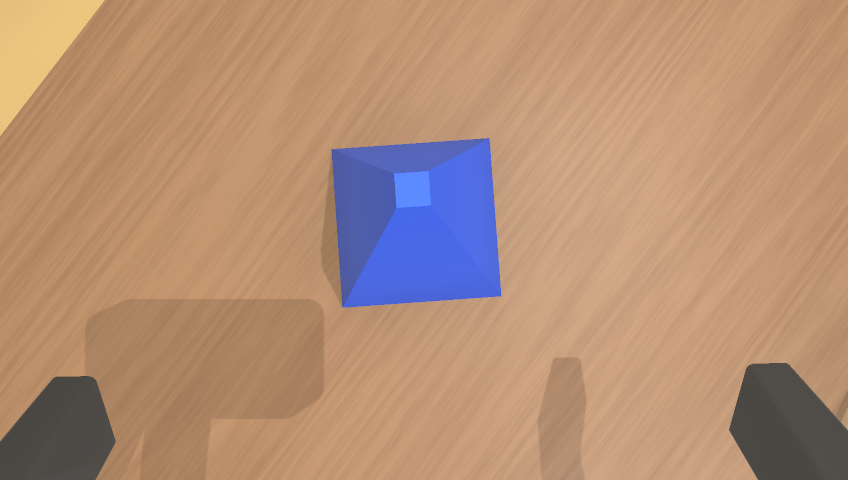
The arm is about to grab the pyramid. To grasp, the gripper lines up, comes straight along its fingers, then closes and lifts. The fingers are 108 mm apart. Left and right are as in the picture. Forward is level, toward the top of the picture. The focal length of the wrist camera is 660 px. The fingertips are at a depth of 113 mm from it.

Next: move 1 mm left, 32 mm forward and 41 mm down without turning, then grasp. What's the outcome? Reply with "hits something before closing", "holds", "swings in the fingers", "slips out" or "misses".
holds
